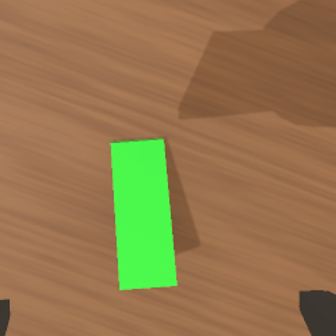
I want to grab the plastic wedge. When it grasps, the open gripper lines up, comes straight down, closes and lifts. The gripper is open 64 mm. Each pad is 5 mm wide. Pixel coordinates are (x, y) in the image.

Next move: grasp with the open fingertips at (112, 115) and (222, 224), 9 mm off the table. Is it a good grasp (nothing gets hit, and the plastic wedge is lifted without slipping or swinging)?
No
